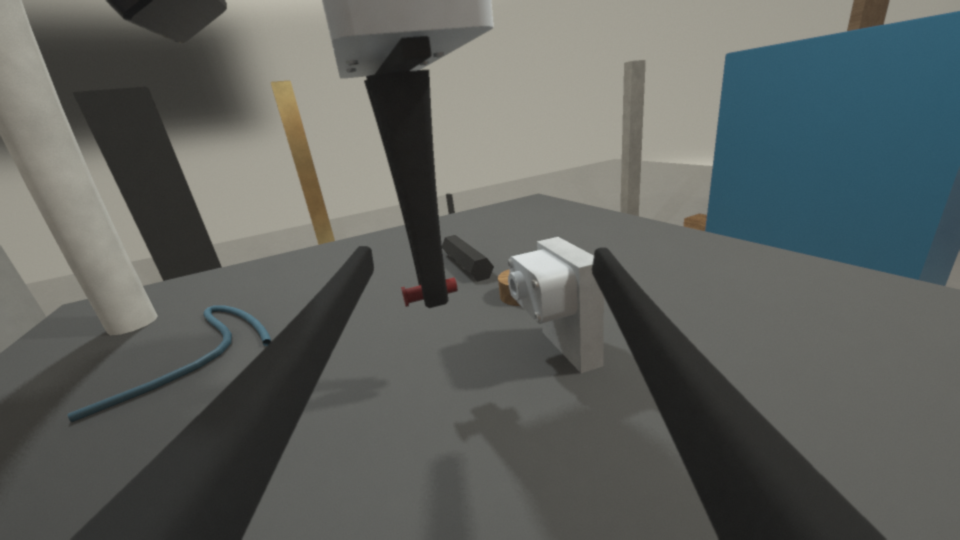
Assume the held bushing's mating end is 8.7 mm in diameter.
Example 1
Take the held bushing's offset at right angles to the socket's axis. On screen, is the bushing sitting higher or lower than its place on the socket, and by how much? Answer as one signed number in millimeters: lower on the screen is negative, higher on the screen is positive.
+10 mm

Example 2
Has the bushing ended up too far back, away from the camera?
No

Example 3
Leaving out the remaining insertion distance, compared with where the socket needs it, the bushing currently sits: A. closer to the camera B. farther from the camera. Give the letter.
A

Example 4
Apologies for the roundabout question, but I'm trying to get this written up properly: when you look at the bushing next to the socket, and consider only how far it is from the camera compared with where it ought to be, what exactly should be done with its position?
Move it farther from the camera
